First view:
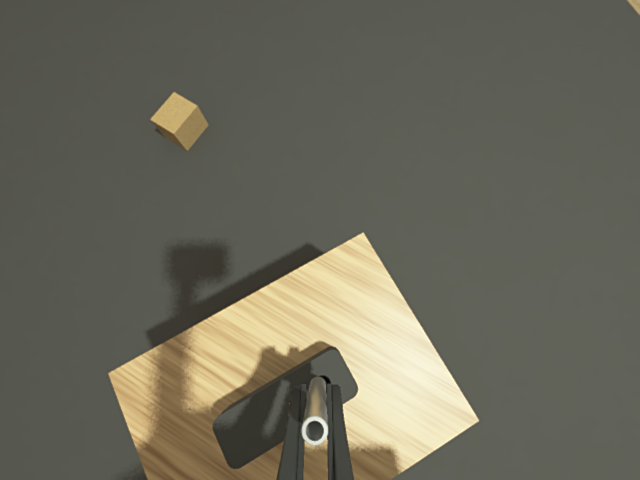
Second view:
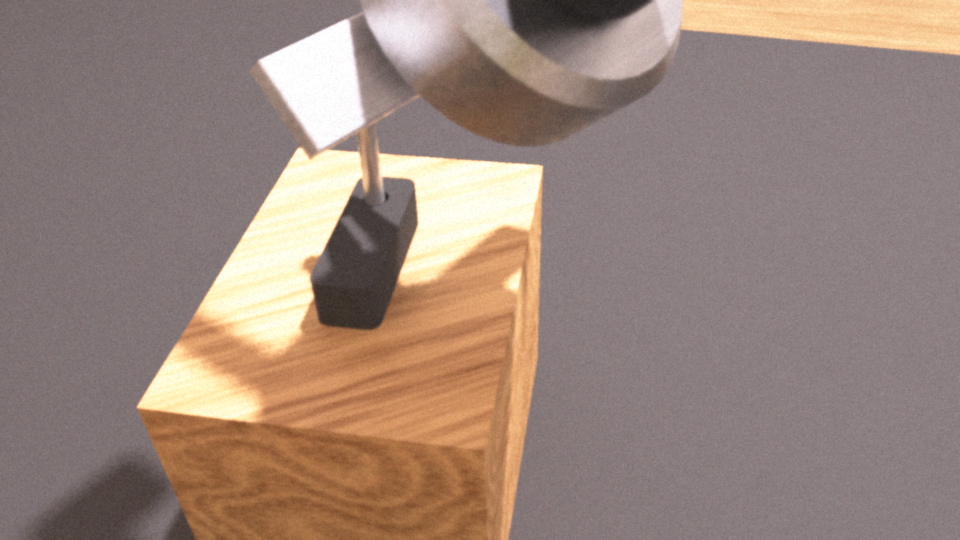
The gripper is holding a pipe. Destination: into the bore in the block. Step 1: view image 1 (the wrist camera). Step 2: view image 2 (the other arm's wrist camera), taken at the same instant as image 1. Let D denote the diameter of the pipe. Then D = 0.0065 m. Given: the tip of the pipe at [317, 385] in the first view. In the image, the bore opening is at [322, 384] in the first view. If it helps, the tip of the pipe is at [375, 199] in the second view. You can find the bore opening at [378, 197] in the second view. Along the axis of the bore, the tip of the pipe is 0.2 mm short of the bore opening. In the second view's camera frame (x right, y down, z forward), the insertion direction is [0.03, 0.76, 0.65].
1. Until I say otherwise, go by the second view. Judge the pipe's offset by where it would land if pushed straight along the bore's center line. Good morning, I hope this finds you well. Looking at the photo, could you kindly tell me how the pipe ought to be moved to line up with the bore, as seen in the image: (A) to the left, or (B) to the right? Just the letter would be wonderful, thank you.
B
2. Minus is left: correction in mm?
1.3 mm
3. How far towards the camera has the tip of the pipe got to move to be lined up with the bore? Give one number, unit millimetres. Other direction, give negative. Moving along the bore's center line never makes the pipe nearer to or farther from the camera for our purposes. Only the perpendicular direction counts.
-1.5
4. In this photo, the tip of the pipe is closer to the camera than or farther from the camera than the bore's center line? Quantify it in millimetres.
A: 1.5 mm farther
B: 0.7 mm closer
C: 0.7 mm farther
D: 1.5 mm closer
D
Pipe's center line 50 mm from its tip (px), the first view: [315, 425]
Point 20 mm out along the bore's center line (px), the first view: [323, 396]
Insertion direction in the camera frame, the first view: [0.00, 0.24, 0.97]
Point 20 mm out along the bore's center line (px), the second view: [372, 146]
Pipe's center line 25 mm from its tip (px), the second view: [366, 136]
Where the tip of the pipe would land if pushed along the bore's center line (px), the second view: [375, 200]
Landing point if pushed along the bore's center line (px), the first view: [317, 384]
